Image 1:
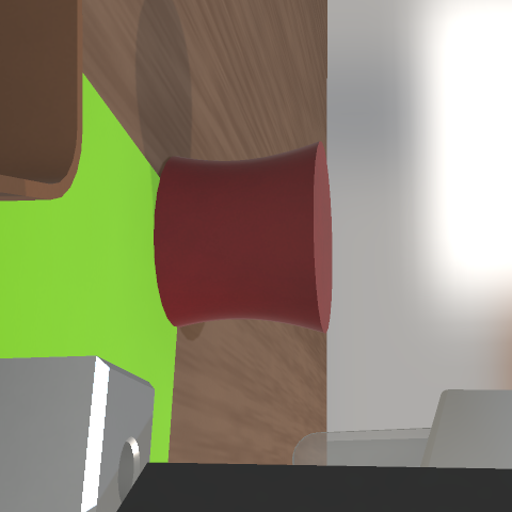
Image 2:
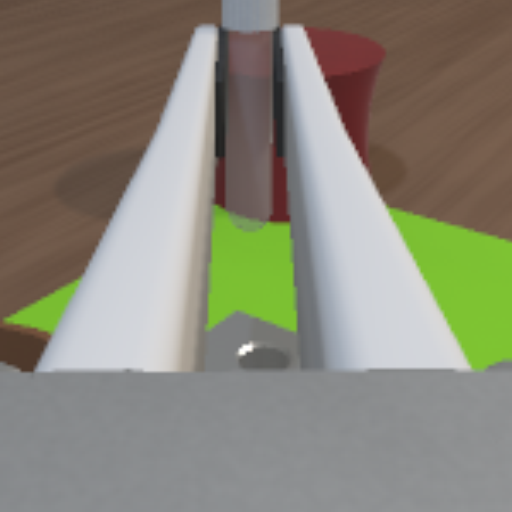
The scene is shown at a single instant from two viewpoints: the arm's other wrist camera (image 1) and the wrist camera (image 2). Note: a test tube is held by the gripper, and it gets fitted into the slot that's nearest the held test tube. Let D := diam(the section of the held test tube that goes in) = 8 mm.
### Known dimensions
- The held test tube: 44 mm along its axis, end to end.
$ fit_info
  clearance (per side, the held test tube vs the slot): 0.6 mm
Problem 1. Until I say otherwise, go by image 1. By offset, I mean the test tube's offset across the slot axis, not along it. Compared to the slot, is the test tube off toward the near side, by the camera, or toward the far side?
Toward the near side, 3.0 mm.

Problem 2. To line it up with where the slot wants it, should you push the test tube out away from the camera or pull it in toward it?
Push out

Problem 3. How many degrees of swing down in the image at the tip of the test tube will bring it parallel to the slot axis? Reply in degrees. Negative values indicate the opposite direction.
-1

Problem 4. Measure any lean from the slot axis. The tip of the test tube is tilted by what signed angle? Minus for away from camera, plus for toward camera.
+2°

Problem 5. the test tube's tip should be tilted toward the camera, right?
no

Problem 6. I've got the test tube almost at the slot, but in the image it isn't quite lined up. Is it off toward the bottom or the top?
top
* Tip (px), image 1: [292, 460]
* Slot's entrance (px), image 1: [129, 471]
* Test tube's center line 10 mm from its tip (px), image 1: [357, 457]
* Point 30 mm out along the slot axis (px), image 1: [318, 466]
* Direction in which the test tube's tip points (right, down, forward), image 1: [-1.00, 0.03, -0.04]
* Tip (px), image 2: [249, 228]
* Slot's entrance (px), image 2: [264, 357]
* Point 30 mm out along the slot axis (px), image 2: [262, 205]
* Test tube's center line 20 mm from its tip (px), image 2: [249, 120]
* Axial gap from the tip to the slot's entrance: 26.4 mm
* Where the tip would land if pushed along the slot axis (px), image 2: [250, 363]
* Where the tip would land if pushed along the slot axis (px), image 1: [123, 465]
